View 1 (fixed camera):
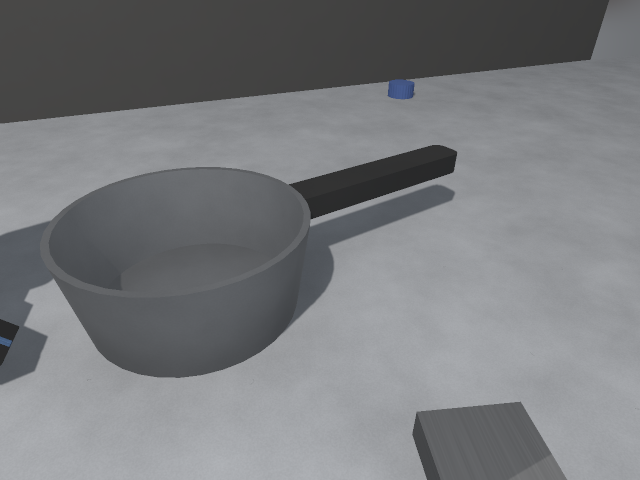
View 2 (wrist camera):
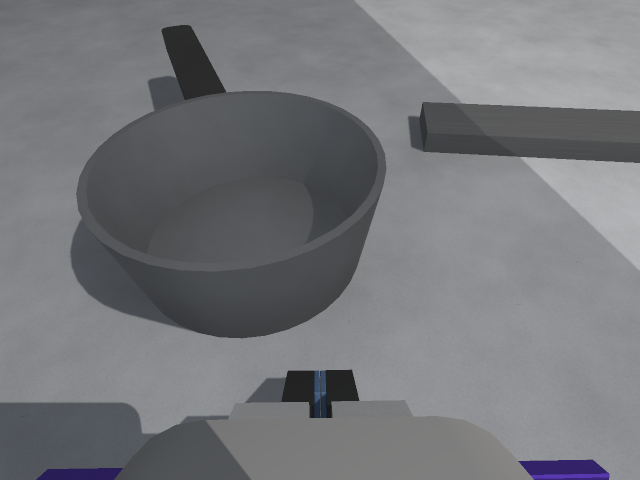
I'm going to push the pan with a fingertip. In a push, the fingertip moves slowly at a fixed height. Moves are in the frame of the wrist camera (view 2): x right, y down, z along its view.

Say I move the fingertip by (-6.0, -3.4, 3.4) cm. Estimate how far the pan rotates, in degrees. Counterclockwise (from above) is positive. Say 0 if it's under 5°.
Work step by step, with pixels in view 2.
The push goes from (320, 388) to (184, 283).
In view 2, it goes mostly left.
The center of mass is at (242, 201). Projected to the push's height, it's at (244, 215).
The push's line passes below the center of mass.
Pushing left, below the center of mass, turns it clockwise.
Answer: -24
